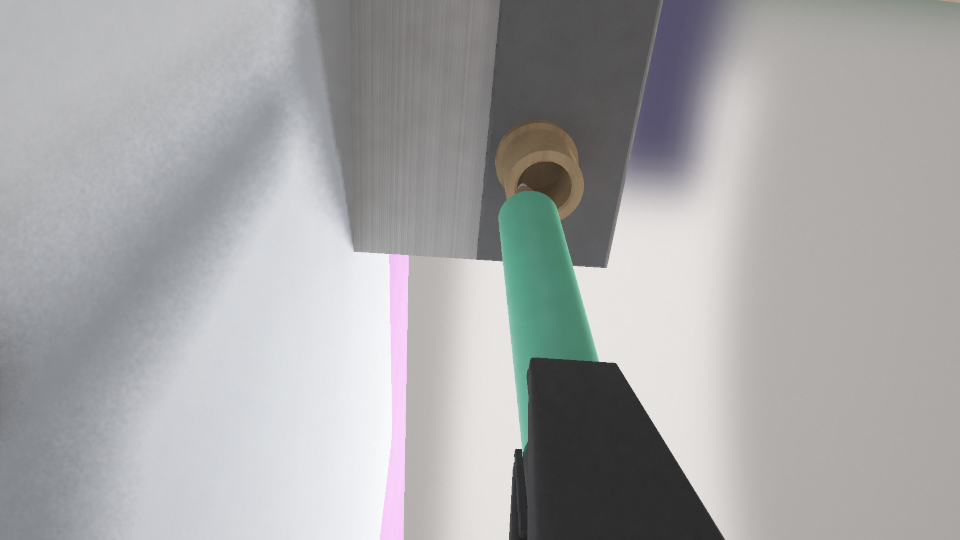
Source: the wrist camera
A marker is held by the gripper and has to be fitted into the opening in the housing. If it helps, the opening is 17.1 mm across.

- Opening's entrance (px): (544, 188)
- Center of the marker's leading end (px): (522, 185)
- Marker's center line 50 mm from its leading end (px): (539, 277)
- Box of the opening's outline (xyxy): [517, 162, 572, 213]
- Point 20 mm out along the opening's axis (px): (552, 215)
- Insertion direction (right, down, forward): [-0.02, -0.49, 0.87]
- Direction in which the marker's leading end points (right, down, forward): [-0.02, -0.55, 0.84]
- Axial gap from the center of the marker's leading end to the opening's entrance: 2.0 mm
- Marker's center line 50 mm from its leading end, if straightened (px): (539, 264)

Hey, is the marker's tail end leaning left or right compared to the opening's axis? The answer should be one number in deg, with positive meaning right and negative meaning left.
-1

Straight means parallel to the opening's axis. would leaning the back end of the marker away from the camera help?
no

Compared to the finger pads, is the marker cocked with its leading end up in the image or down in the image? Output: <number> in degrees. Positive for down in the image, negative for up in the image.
-3

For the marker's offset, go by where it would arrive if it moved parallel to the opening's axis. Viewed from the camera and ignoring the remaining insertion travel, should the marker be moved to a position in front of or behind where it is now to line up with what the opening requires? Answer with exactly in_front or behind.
behind
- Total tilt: 4 deg
